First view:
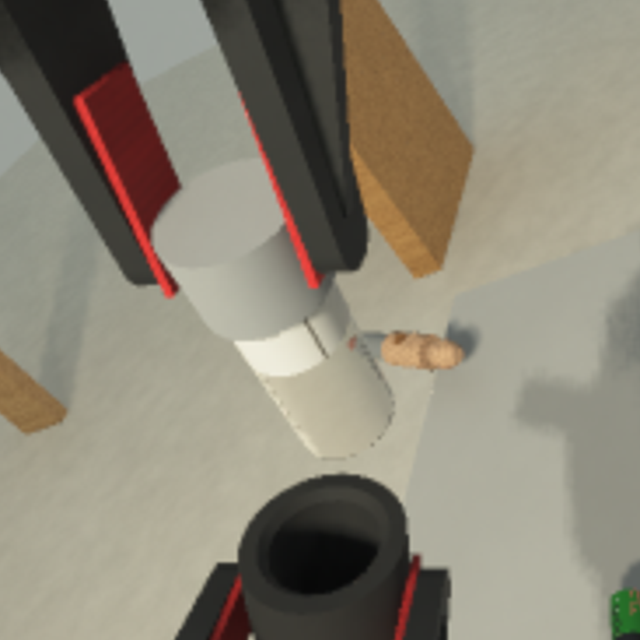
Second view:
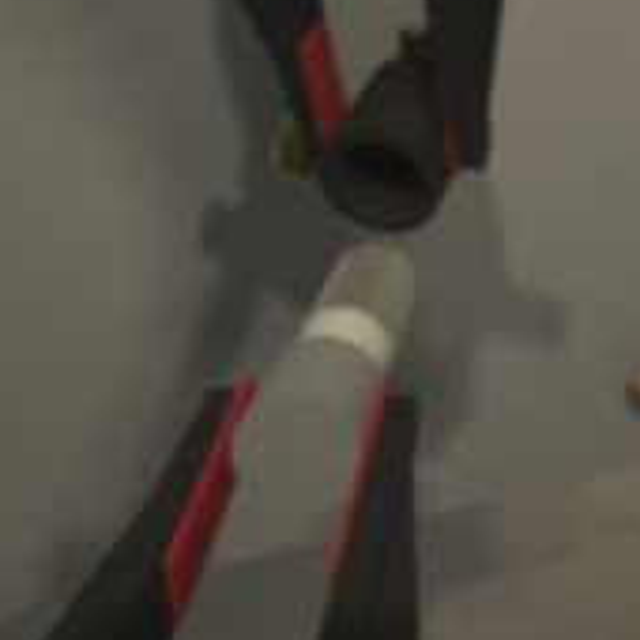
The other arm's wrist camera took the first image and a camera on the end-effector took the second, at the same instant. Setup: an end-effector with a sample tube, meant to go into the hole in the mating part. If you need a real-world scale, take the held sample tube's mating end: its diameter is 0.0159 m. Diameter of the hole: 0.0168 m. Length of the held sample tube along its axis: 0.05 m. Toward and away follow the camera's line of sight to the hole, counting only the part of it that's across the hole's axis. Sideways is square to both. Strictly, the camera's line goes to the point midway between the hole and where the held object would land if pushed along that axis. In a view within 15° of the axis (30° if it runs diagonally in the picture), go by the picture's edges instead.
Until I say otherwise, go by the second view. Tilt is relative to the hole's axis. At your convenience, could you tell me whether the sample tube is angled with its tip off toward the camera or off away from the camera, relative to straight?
Away
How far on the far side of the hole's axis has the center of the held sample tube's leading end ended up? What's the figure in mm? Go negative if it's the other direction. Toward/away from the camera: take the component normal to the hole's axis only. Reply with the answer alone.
15.7
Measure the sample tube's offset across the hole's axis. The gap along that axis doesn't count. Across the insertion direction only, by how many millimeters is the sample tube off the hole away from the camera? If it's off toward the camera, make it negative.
+15.7 mm
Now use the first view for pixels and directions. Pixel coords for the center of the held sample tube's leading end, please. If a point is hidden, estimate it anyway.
[349, 417]
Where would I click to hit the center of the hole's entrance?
[324, 538]
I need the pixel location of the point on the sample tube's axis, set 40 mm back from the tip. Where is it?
[255, 260]
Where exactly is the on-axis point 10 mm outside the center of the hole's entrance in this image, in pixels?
[316, 490]
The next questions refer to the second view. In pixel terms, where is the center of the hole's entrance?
[377, 182]
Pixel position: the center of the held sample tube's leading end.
[376, 279]
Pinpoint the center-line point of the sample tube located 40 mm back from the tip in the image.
[317, 411]
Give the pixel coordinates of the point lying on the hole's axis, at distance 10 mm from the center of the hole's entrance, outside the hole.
[358, 217]
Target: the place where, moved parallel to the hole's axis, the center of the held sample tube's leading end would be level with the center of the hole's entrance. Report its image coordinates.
[388, 253]
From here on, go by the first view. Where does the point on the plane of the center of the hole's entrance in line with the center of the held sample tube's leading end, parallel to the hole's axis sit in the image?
[353, 449]
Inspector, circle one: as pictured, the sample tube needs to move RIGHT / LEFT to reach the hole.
Left
